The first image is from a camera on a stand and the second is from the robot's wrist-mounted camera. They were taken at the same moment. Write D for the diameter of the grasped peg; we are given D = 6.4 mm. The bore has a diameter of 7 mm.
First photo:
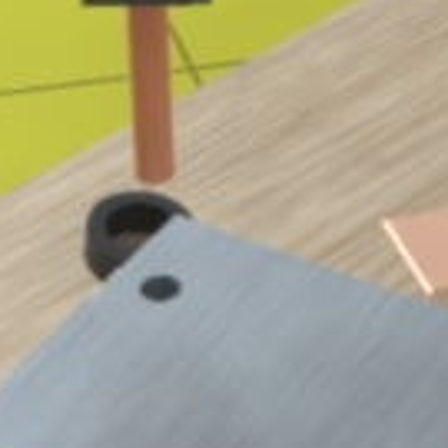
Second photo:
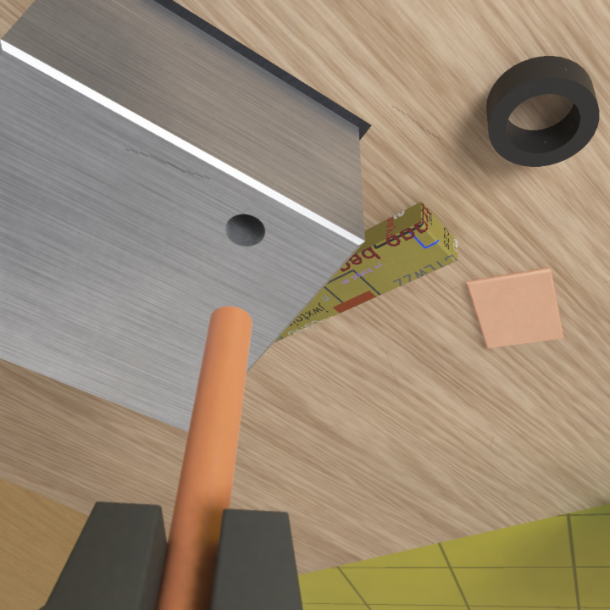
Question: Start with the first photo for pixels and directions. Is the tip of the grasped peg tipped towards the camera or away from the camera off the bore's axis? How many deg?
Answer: 0°
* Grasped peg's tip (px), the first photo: (154, 173)
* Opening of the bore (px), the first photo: (160, 288)
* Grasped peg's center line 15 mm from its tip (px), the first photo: (150, 91)
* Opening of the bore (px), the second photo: (245, 230)
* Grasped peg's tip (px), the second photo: (230, 321)
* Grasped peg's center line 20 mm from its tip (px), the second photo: (214, 430)
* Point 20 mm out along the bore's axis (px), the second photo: (233, 309)
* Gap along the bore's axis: 23 mm
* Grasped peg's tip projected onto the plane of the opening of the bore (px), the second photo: (245, 230)
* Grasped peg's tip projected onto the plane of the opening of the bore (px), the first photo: (160, 288)

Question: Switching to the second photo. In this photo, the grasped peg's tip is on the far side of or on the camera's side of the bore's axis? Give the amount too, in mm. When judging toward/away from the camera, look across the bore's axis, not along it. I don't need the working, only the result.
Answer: 0 mm
